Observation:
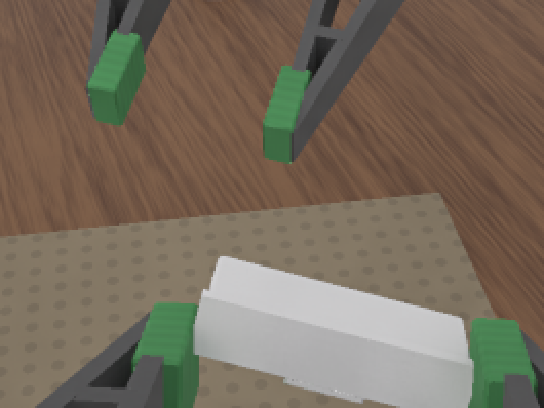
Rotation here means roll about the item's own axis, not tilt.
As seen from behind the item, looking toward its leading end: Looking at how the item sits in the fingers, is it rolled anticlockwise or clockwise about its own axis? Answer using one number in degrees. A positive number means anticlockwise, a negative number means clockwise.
-13
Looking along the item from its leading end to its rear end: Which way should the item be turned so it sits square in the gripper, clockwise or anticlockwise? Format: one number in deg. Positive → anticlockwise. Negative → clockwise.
-13
